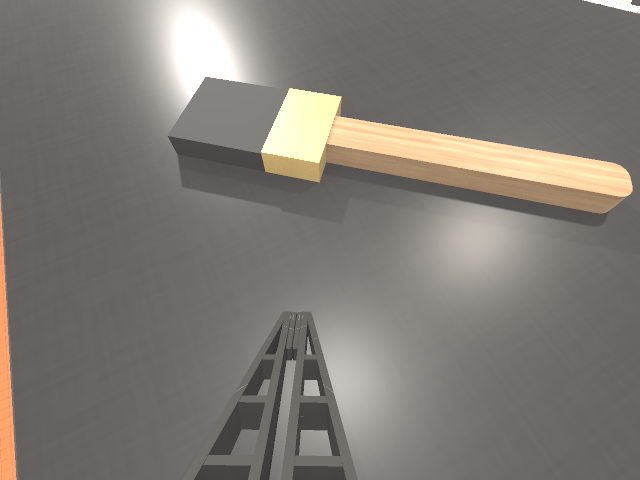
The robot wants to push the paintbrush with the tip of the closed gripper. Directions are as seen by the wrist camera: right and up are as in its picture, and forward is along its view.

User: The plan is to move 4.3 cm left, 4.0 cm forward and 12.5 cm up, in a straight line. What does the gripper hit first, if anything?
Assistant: Nothing

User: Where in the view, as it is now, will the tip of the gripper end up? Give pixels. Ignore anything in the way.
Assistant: (212, 33)

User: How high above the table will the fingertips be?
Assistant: 3.0 cm
